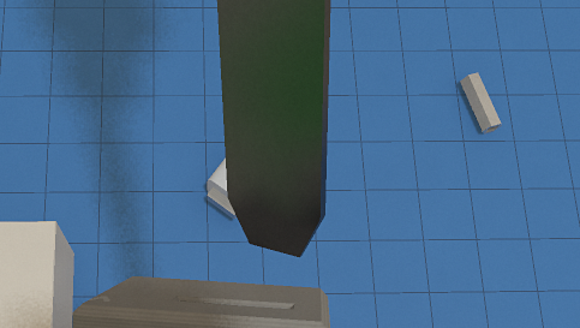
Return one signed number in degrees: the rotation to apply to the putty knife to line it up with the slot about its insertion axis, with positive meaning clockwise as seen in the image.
-27.5
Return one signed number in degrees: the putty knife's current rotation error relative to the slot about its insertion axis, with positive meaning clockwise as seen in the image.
27.5
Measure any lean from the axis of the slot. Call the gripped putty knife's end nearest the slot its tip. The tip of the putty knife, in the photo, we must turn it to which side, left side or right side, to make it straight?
left
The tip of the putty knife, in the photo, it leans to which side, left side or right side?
right
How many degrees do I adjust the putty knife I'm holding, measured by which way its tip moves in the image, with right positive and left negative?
-4.1°
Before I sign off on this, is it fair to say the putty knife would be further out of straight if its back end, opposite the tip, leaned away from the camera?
No
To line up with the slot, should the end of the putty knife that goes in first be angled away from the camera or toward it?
toward
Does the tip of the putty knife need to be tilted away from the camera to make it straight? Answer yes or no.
no
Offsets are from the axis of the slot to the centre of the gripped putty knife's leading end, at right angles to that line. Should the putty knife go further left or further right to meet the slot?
left
